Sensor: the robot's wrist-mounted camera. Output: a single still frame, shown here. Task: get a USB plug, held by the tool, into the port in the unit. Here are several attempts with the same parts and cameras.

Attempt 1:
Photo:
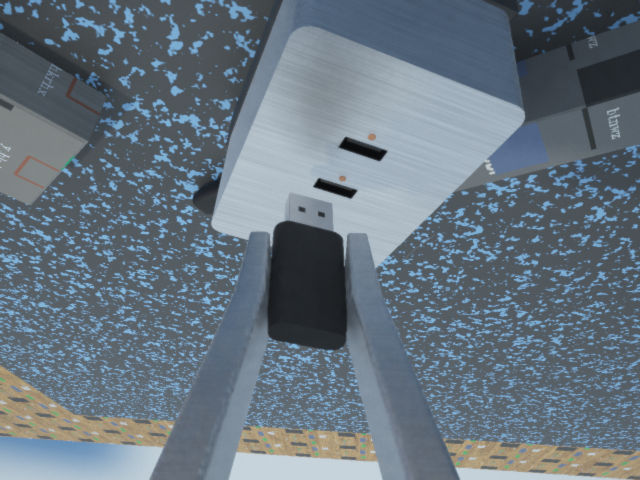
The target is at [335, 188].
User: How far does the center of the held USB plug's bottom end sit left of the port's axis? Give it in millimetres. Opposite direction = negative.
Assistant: 6.9

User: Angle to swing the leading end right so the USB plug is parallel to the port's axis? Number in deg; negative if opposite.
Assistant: 4

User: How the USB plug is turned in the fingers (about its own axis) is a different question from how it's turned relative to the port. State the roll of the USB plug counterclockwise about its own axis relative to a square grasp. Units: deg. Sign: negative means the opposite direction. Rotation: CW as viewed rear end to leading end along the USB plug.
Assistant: -18

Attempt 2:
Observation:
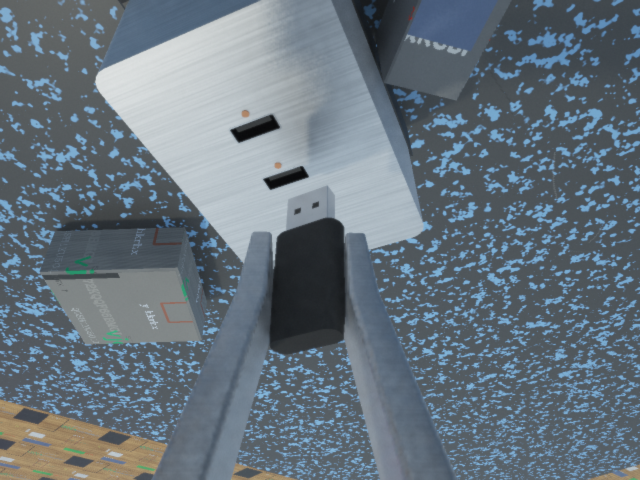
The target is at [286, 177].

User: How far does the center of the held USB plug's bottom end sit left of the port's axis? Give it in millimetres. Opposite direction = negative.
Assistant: -6.8

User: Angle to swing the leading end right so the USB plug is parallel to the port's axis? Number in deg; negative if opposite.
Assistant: -2

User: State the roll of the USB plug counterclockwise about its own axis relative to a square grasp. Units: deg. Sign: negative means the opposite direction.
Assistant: 30

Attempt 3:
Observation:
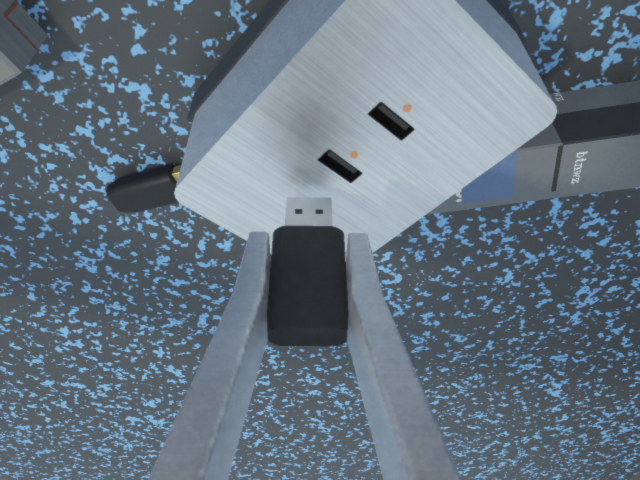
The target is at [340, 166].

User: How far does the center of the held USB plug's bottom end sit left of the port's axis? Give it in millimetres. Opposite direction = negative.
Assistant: 8.5

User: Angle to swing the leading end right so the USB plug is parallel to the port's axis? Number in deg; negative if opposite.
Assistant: 0

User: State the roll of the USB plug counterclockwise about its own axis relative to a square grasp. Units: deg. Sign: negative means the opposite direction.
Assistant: 0

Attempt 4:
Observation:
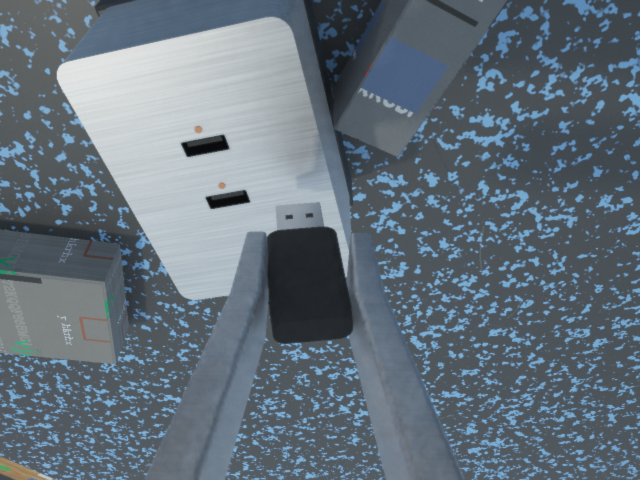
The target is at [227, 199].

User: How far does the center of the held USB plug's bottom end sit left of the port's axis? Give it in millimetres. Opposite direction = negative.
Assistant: -19.6

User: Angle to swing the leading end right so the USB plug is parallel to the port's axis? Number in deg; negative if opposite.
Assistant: 6

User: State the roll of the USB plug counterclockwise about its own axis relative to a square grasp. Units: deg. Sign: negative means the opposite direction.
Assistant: 2

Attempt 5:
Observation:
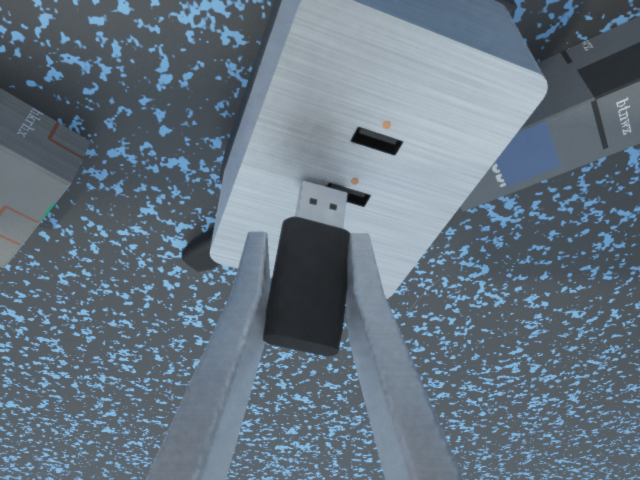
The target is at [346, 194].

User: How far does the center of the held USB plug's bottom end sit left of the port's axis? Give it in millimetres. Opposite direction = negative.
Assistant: 6.1

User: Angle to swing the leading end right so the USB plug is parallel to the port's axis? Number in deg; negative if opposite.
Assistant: -8

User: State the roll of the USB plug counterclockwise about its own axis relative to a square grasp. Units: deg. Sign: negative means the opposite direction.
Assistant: -15

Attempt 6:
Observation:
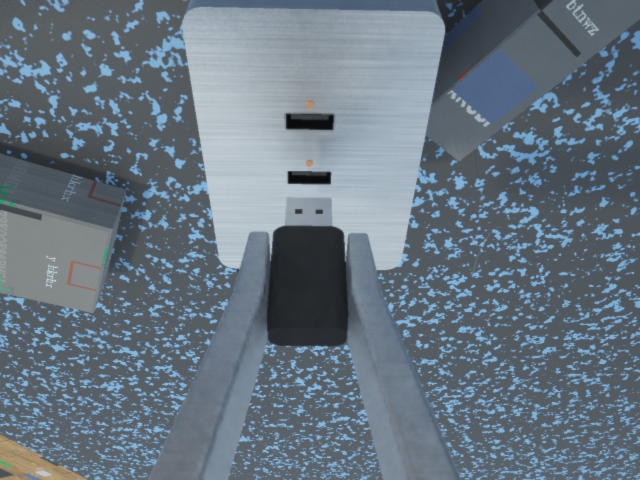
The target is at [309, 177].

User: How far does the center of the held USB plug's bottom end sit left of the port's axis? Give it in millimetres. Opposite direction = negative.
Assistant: 0.0

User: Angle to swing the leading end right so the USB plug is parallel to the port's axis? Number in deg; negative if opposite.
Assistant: 0

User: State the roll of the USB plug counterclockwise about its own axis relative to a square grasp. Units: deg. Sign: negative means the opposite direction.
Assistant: 0

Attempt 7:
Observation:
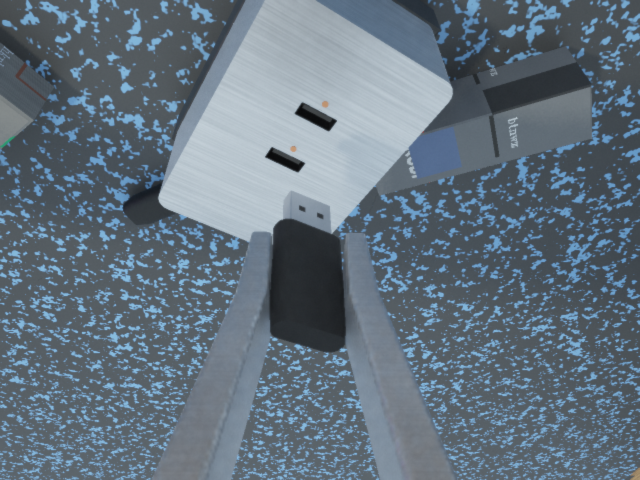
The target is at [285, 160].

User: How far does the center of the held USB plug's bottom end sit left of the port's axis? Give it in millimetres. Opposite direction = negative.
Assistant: -6.6

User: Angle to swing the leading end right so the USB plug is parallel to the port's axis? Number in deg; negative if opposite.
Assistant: 1

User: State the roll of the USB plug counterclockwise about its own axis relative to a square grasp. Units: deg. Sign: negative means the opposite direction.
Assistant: -29

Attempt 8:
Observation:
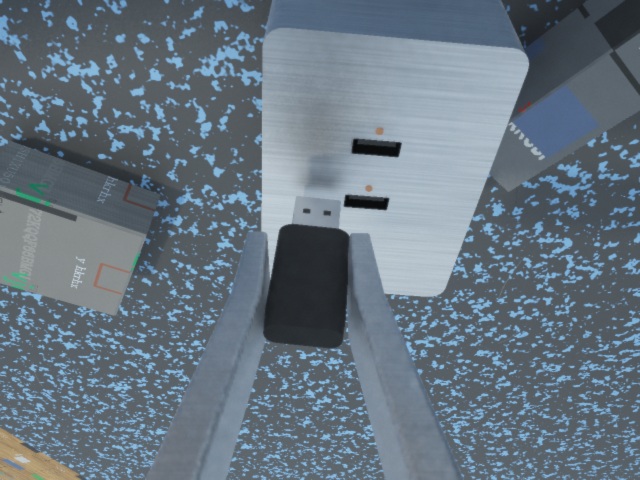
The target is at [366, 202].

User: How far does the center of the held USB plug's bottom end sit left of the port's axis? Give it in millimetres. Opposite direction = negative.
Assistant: 13.1

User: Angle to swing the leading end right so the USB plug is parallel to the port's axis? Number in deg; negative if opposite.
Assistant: -2

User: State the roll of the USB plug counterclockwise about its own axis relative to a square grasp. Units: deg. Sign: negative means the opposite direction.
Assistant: -3
